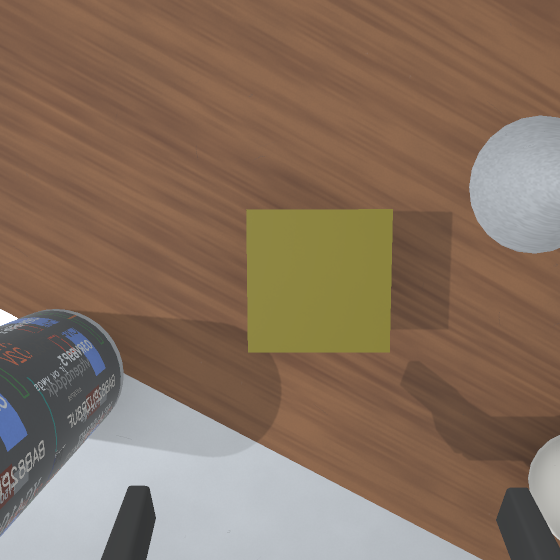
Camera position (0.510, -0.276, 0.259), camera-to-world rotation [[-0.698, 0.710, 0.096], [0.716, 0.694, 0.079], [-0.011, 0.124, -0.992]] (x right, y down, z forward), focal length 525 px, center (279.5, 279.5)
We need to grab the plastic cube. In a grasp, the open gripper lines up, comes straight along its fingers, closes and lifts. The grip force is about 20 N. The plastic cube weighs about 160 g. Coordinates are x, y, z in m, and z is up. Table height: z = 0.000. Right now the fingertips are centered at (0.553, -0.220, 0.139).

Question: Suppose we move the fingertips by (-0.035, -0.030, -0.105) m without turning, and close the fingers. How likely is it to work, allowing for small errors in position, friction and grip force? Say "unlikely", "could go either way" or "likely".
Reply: likely

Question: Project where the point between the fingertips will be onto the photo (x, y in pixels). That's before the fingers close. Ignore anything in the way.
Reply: (315, 271)

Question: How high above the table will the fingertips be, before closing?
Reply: 0.034 m
